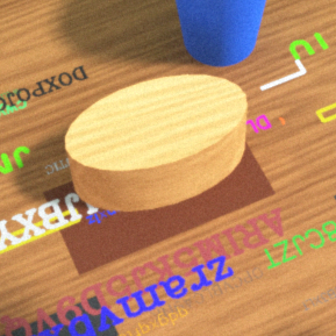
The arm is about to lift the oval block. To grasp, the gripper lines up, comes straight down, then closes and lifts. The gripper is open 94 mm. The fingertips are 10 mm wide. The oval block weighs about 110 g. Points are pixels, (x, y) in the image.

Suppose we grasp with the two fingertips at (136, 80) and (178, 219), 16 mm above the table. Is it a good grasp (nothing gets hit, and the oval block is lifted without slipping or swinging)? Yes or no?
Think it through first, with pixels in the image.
Way in: clear.
The fingers overlap it by 29 mm from their tips.
Width at the pads: 53 mm
Once gripped, the pads press on it head-on.
Weight: about 110 g
Center of mass: (158, 143), 1 mm horizontally from the middle of where it's gripped
The pads can hold that.
Answer: Yes
